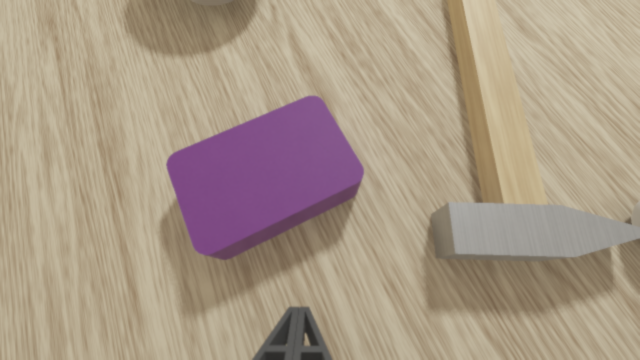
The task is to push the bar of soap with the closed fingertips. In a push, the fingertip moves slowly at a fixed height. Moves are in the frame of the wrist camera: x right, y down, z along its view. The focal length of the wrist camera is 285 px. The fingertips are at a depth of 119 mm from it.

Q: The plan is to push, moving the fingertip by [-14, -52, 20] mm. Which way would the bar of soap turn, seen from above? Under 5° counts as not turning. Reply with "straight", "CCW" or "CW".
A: straight

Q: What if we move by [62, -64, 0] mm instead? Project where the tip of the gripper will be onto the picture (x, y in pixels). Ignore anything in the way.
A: [448, 163]
